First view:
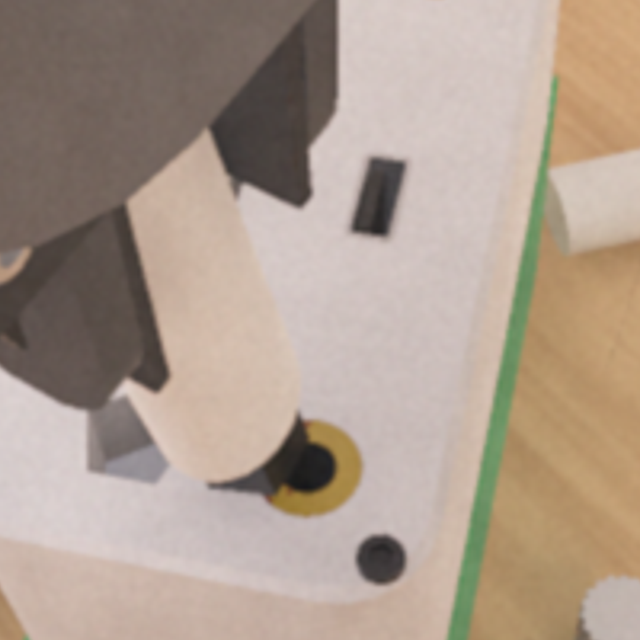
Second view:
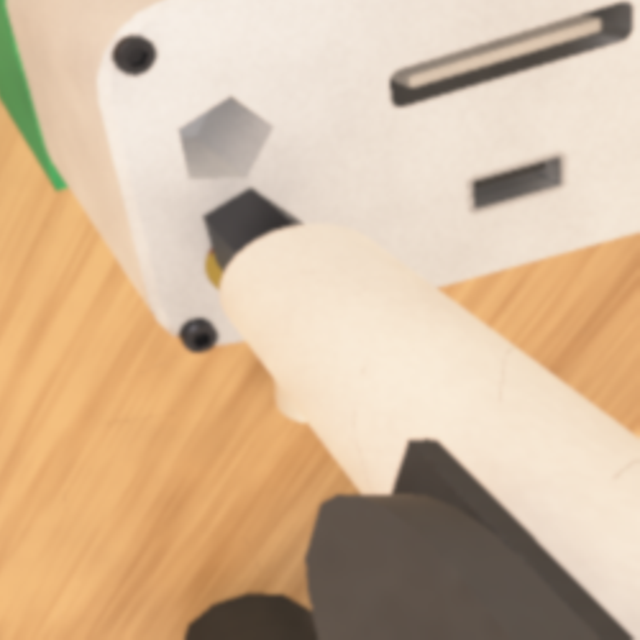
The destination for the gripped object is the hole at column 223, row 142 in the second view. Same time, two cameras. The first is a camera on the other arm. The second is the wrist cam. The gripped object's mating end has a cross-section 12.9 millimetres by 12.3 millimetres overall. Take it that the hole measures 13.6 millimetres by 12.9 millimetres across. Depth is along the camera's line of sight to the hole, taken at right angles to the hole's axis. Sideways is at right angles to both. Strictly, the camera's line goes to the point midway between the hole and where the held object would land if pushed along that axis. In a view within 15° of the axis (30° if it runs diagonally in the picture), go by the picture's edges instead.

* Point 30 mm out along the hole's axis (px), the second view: (399, 279)

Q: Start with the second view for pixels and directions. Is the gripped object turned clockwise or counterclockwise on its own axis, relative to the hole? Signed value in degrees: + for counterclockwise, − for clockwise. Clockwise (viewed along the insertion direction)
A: 2

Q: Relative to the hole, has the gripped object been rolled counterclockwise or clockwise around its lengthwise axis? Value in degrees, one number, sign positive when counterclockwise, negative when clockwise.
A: 2

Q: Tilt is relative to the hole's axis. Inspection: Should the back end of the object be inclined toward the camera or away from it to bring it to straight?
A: The back end should be inclined 7° away from the camera.
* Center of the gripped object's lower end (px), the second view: (245, 228)

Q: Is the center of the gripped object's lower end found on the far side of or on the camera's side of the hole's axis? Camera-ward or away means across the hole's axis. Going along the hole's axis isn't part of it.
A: Far side
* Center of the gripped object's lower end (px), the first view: (253, 451)
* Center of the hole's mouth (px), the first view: (135, 435)
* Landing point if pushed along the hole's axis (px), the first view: (254, 455)
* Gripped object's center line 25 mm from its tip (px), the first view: (202, 346)
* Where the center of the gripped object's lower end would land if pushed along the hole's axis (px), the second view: (241, 224)
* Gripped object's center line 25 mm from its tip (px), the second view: (362, 343)
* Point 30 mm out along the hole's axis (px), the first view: (90, 292)
